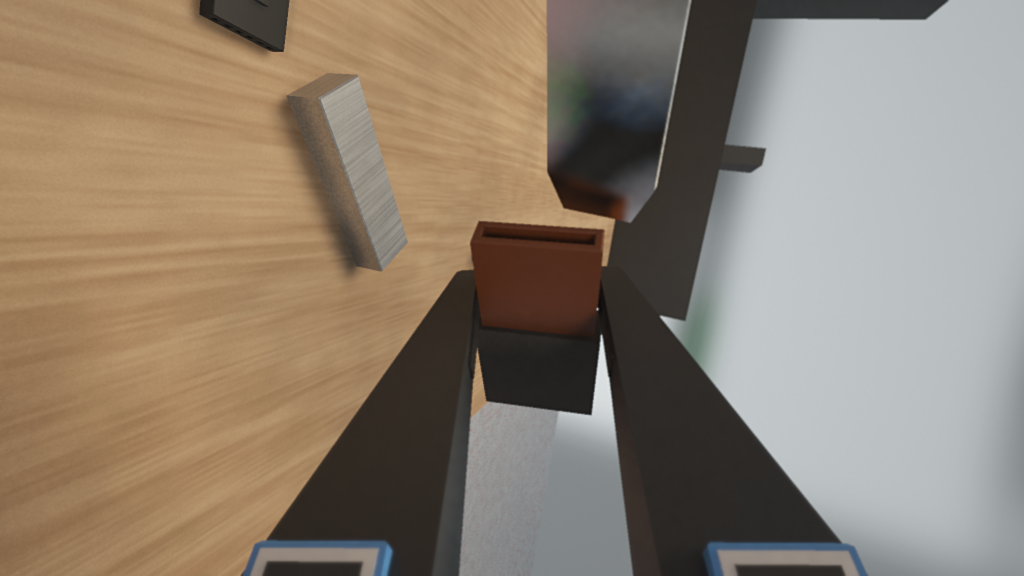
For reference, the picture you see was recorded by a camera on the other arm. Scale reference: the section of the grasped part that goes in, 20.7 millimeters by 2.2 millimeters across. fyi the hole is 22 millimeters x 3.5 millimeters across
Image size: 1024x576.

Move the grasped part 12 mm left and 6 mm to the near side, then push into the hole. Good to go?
Not yet. Roll the grasped part 14° counterclockwise, as seen from its rear end. Then make that move, and slide it straight in.

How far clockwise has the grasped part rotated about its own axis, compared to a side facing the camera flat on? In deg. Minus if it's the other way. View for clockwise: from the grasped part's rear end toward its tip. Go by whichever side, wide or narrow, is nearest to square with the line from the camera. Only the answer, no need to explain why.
15
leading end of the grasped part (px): (597, 213)
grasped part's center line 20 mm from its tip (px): (605, 116)
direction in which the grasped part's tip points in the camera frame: [0.05, 0.72, 0.69]
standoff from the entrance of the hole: 1 mm
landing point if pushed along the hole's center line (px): (596, 217)
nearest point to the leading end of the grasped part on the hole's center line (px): (537, 231)
